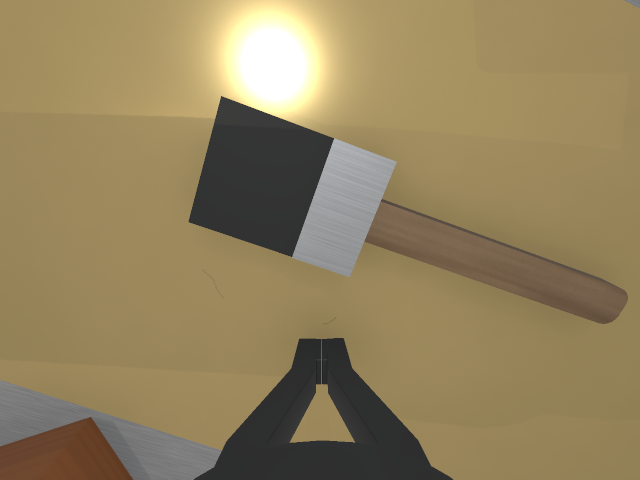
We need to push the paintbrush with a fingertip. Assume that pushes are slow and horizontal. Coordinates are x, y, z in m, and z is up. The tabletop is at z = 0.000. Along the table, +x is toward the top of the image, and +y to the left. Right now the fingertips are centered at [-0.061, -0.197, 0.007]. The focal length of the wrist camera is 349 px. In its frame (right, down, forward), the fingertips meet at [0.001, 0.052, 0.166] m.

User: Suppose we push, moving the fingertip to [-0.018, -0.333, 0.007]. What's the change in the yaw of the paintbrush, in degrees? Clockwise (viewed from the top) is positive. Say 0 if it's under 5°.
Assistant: -13

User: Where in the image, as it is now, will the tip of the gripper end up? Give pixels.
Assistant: [630, 264]

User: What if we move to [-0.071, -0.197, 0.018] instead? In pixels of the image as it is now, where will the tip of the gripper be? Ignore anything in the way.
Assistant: [321, 384]

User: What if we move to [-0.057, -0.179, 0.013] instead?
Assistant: [284, 349]
